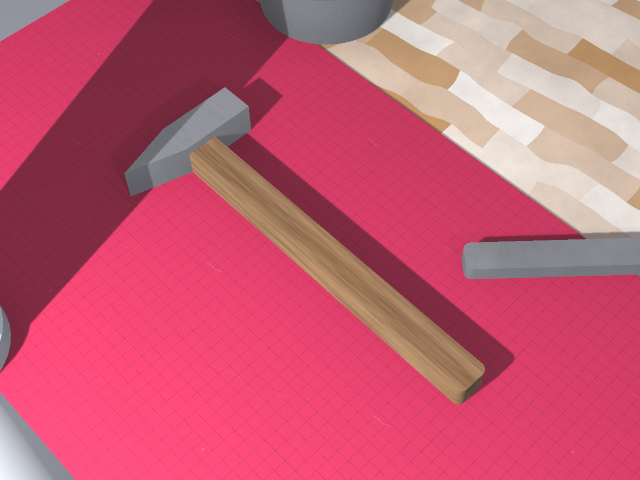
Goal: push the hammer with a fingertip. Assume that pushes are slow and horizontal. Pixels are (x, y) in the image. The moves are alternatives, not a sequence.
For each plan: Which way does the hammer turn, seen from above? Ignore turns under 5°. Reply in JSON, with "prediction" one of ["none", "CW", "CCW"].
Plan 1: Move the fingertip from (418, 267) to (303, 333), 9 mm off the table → {"prediction": "CW"}
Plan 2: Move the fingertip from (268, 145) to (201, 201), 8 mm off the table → {"prediction": "CW"}
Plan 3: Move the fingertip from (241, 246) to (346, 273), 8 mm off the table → {"prediction": "CCW"}
